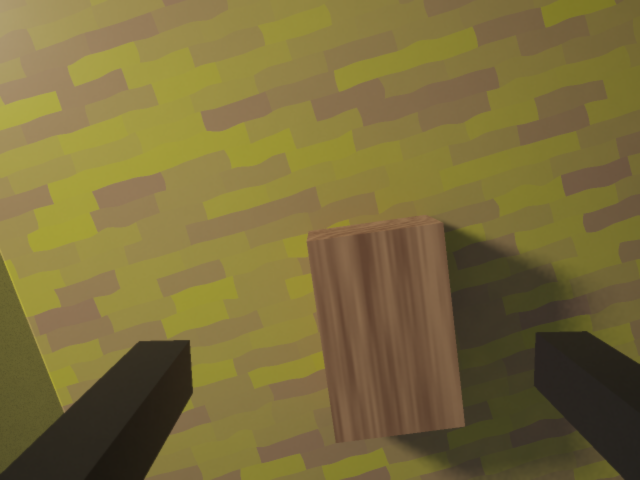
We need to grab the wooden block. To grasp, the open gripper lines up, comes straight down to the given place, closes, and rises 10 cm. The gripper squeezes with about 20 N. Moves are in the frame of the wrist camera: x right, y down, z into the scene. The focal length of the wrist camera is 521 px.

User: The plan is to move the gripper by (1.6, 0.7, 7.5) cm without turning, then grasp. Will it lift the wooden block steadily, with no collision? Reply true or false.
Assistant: true
